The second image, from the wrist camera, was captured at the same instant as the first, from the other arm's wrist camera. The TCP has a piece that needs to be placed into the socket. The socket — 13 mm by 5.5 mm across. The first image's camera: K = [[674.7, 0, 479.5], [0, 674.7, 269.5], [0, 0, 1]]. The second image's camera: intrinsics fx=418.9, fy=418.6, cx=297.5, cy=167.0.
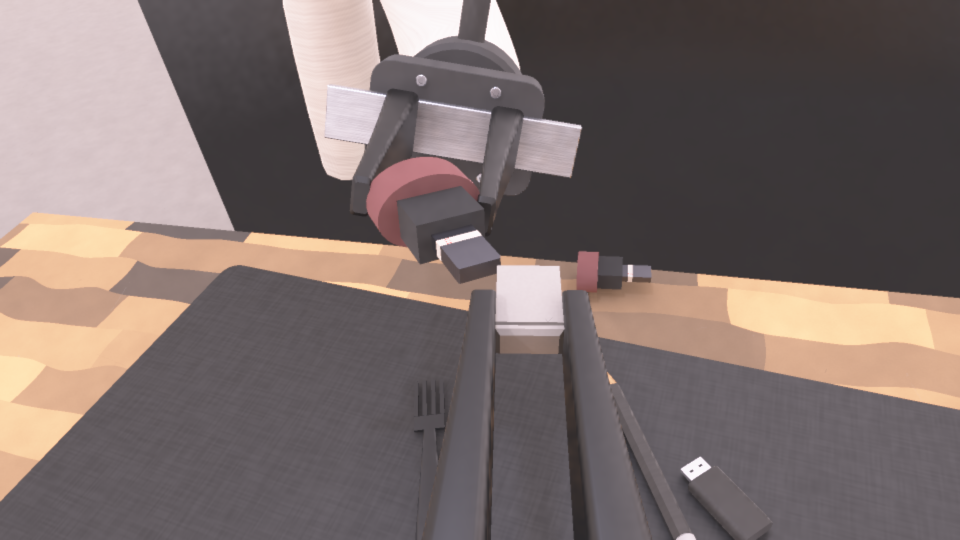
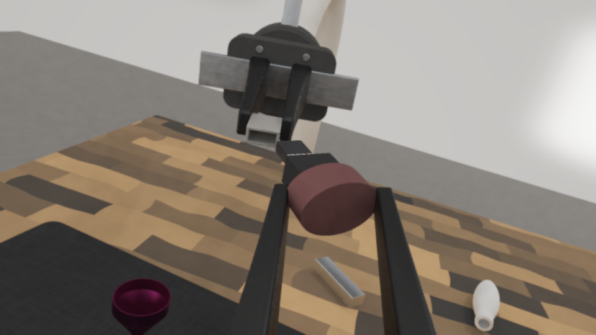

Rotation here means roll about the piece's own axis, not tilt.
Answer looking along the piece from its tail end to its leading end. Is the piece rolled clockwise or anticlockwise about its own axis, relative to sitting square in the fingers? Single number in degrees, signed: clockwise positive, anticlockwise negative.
+12

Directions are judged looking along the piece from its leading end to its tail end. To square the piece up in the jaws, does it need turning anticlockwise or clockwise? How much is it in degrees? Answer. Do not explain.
12° clockwise

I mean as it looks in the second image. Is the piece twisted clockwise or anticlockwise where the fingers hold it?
Clockwise

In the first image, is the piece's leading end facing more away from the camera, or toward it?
Toward

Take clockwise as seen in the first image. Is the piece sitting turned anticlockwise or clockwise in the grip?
Anticlockwise
